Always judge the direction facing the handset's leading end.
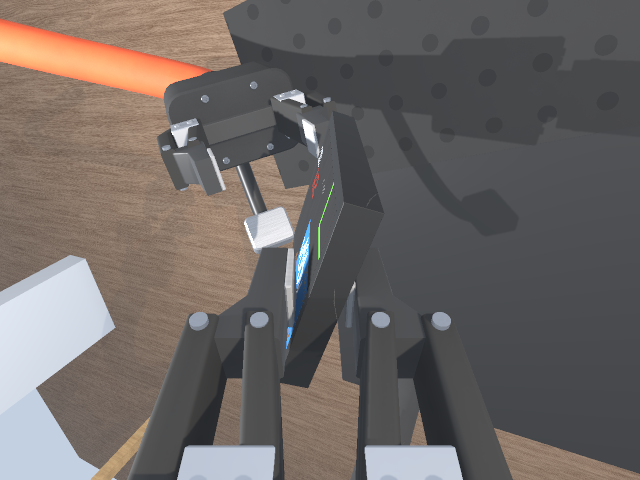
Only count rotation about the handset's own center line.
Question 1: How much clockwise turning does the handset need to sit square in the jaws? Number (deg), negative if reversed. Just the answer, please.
17
